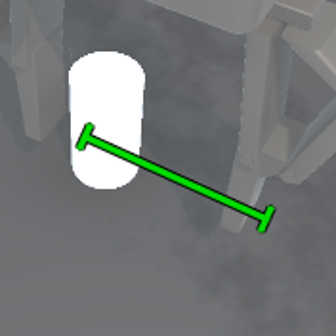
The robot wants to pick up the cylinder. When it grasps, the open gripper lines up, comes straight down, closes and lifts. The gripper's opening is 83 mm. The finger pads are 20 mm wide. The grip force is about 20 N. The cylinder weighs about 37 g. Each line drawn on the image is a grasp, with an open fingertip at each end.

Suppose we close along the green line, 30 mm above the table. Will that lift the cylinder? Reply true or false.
false
